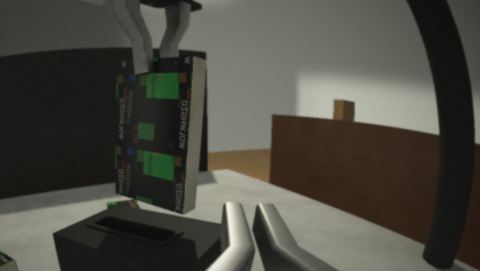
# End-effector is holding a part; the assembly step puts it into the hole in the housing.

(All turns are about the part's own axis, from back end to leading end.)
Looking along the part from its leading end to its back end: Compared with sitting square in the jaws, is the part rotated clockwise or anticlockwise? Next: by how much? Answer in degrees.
clockwise, 6°
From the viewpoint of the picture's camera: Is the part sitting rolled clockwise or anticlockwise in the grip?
anticlockwise
